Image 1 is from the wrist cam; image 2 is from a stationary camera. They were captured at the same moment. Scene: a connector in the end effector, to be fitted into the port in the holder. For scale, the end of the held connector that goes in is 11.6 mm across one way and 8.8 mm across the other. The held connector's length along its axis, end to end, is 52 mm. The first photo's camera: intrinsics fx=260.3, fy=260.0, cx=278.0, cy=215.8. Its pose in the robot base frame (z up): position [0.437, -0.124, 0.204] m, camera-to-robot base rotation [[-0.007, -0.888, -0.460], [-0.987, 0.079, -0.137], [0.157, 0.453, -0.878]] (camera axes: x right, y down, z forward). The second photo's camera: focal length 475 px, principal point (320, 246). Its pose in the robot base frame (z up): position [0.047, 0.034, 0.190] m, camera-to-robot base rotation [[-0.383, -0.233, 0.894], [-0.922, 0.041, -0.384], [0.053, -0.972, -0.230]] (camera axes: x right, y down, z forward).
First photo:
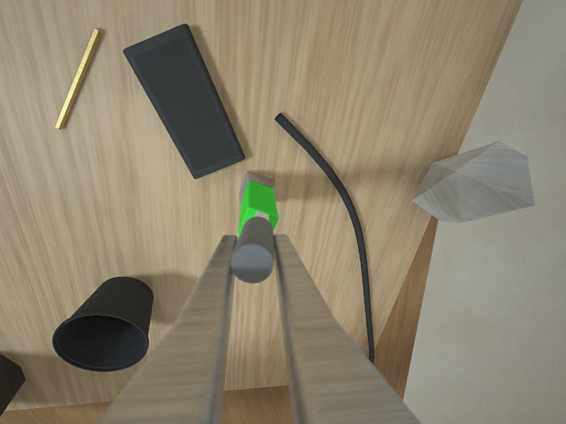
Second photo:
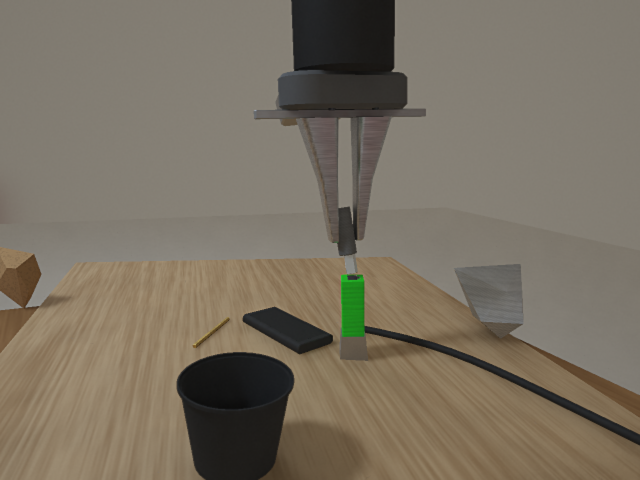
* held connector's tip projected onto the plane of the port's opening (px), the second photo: (350, 276)
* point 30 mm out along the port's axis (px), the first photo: (259, 258)
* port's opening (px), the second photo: (352, 277)
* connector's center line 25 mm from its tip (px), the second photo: (346, 241)
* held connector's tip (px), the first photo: (259, 222)
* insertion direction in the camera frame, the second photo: [0.03, 0.97, 0.23]
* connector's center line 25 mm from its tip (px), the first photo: (256, 237)
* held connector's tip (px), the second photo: (350, 272)
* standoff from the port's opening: 2.8 mm
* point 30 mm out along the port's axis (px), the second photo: (351, 240)
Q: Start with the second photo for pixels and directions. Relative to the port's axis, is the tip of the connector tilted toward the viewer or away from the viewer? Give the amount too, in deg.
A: toward, 9°
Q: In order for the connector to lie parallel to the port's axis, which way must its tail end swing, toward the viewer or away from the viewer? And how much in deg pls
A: toward, 9°
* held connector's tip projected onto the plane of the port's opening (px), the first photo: (259, 220)
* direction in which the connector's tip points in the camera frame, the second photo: [0.15, 0.99, 0.06]
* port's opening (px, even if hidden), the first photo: (258, 226)
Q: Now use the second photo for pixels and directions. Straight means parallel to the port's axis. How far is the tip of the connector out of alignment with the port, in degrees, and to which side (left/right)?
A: 8 degrees, right
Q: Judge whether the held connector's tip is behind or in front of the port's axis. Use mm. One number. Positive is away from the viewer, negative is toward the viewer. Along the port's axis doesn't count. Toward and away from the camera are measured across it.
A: 3.9
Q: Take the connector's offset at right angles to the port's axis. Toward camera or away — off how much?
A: 3.9 mm away from the camera.
